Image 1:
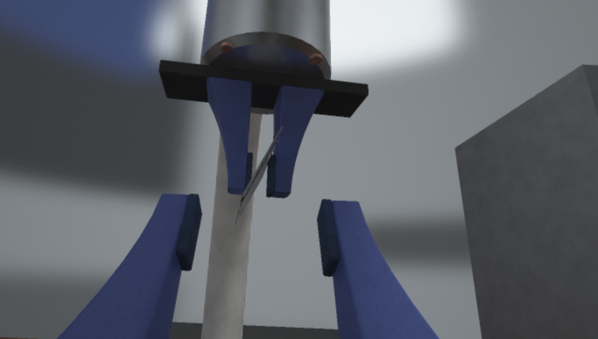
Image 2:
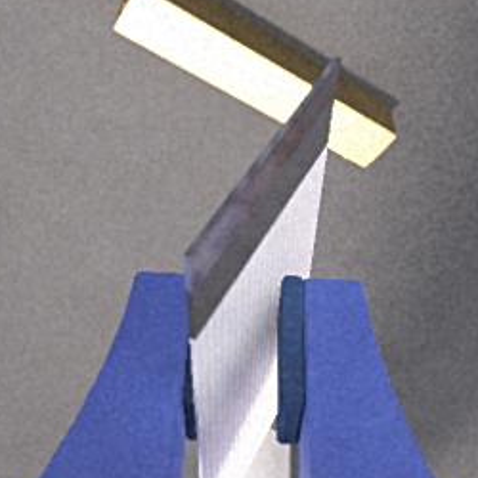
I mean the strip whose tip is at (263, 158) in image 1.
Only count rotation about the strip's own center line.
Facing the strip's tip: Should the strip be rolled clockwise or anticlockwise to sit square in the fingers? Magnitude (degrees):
25° anticlockwise
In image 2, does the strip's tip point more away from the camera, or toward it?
toward
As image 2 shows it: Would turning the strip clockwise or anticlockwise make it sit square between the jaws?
anticlockwise
